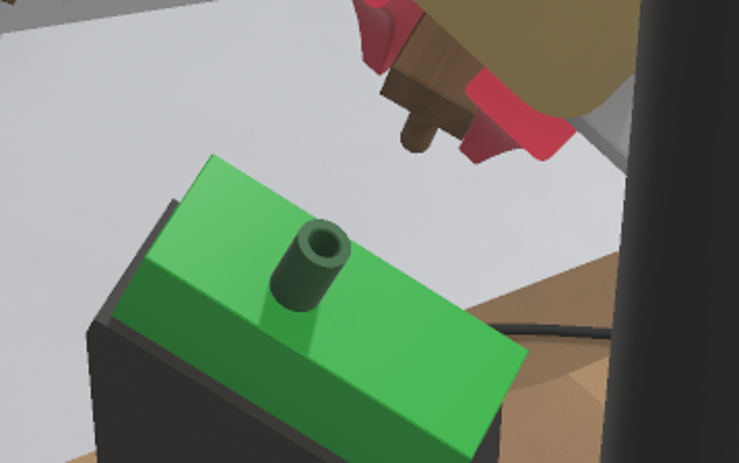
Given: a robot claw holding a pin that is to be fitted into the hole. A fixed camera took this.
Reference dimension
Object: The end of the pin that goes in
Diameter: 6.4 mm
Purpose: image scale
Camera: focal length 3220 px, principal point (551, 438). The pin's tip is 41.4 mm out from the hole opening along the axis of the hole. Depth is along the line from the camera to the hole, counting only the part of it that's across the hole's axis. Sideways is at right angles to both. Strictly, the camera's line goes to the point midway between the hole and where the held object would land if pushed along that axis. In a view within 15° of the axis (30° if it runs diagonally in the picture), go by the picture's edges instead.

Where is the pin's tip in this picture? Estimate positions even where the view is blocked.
(415, 140)
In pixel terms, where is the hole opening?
(324, 243)
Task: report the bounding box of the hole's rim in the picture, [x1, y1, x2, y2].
[309, 229, 339, 256]
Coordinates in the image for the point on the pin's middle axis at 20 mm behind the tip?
(434, 98)
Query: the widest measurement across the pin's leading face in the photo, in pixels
24
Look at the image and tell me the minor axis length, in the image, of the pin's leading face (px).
22
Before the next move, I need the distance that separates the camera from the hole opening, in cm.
67.6 cm
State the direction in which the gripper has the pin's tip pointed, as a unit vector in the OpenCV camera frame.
[-0.22, 0.32, 0.92]
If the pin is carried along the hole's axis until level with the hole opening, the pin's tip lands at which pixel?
(343, 249)
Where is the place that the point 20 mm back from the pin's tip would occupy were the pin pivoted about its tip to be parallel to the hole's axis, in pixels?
(452, 83)
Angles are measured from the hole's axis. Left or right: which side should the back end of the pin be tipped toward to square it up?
Right
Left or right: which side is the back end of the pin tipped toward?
Left
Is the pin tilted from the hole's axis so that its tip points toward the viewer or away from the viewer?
Away
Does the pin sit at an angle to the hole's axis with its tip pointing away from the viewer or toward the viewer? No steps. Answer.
Away
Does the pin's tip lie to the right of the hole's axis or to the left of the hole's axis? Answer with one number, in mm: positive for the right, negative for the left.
+4.0
